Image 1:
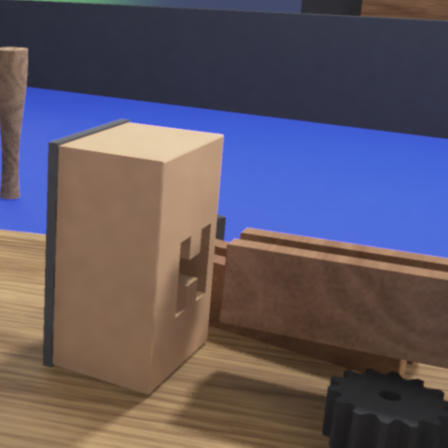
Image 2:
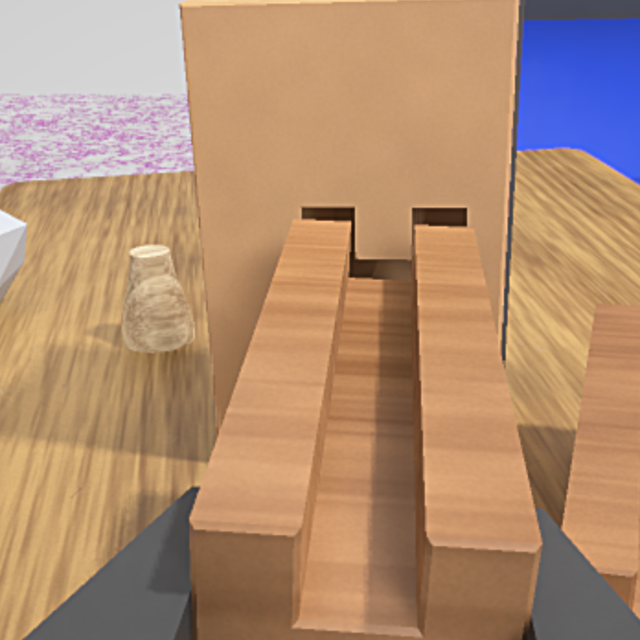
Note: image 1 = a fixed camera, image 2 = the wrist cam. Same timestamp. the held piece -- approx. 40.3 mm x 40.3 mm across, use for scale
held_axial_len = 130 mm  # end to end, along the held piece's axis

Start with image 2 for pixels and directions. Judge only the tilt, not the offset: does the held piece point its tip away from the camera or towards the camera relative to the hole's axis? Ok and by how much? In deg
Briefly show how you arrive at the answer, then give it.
Tip at (377, 307)
50 mm back along its center line: (372, 397)
If it were straight, that would be at (344, 397)
The difference has a component of 8.6 px towards the camera
At about 4.7 px/mm, that's 8.6 / 4.7 = 1.8 mm
Its rear end leans asin(1.8 / 50) = 2° that way, so its tip points away from the camera
So: Away, 2°
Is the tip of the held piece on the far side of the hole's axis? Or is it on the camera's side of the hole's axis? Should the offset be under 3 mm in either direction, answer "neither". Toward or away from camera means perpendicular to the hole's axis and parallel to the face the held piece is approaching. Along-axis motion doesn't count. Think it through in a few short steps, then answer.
Image 2: tip at (377, 307), hole at (383, 287)
Image 1: tip at (232, 273), hole at (193, 269)
Let g be the gap along the axis, d the offset away from image 2's camera, and s the offset to the right in image 2
s ≈ 0.4 mm
In image 2 it looks 4.8 mm out along the axis: 0.34 g + 0.94 d = 4.8
In image 1 it looks 19.5 mm out along the axis: 0.94 g + 0.01 d + 0.34 s = 19.5
Solving: g = 20.6 mm, d = -2.4 mm
So: neither
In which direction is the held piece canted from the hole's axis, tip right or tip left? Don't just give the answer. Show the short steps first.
Tip at (377, 307)
50 mm back along its center line: (372, 397)
If it were straight, that would be at (344, 397)
The difference has a component of 25.8 px right
At about 5.23 px/mm, that's 25.8 / 5.23 = 4.9 mm
Its rear end leans asin(4.9 / 50) = 6° that way, so its tip points left
So: Left
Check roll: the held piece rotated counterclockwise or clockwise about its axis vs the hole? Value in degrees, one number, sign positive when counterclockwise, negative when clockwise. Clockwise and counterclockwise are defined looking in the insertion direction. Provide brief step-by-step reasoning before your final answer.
Across its tip, its midline runs from (295, 303) to (461, 312)
Matched to the hole, that would run from (295, 308) to (461, 306)
So it's rolled about 4° clockwise
So: -4
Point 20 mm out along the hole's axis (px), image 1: (230, 277)
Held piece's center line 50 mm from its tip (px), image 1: (335, 291)
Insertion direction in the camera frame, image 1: [-0.82, -0.16, 0.55]
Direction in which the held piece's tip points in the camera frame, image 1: [-0.88, -0.14, 0.46]
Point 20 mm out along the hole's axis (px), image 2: (372, 315)
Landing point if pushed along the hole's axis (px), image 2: (388, 279)
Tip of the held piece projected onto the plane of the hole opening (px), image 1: (194, 264)
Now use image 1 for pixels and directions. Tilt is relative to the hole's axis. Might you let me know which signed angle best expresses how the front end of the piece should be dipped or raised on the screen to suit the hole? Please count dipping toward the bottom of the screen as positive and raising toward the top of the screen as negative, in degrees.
-2°
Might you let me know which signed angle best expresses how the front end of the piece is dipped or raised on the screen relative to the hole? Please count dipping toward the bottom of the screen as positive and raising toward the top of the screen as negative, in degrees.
+2°
